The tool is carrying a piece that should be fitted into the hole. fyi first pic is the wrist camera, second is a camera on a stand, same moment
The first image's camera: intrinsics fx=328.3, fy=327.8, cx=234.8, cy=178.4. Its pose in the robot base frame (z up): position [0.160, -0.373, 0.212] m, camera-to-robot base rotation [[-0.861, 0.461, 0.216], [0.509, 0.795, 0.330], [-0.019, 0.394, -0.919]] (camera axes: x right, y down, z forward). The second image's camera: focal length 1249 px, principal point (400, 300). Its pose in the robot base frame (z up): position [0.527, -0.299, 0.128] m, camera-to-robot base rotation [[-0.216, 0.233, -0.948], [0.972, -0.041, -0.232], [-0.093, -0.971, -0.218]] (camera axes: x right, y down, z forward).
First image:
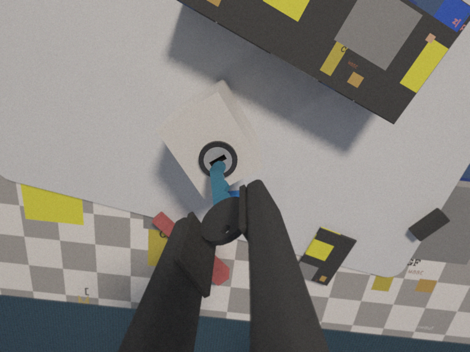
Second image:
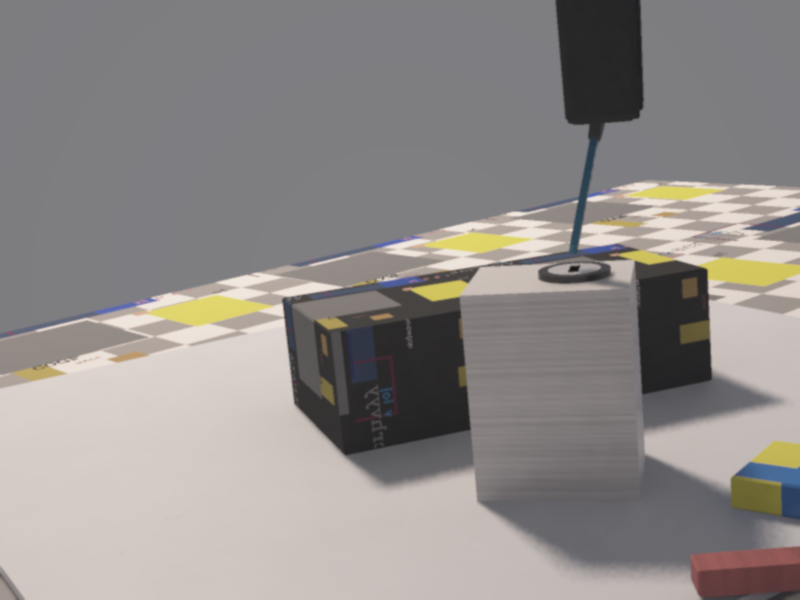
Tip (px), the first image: (217, 163)
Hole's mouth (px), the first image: (217, 160)
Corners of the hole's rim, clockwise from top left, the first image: (208, 162), (224, 154), (227, 158), (211, 167)
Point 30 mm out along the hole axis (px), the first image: (213, 185)
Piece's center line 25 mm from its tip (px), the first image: (222, 194)
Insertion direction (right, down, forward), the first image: [0.02, -0.39, 0.92]
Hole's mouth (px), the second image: (574, 268)
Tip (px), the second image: (572, 252)
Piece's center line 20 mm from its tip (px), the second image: (586, 179)
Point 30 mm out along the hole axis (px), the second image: (567, 157)
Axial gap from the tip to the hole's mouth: 4.4 mm
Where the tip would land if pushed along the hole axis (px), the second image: (573, 268)
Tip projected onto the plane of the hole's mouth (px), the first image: (218, 160)
